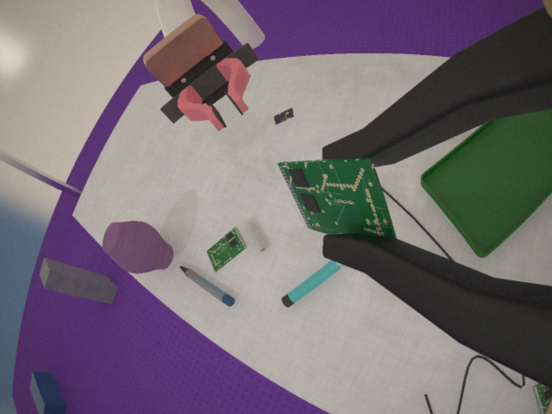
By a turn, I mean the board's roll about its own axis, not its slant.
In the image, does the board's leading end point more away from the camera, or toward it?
away

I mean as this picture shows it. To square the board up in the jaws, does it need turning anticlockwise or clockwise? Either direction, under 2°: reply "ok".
clockwise

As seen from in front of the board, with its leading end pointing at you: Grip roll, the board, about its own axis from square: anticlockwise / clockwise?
clockwise
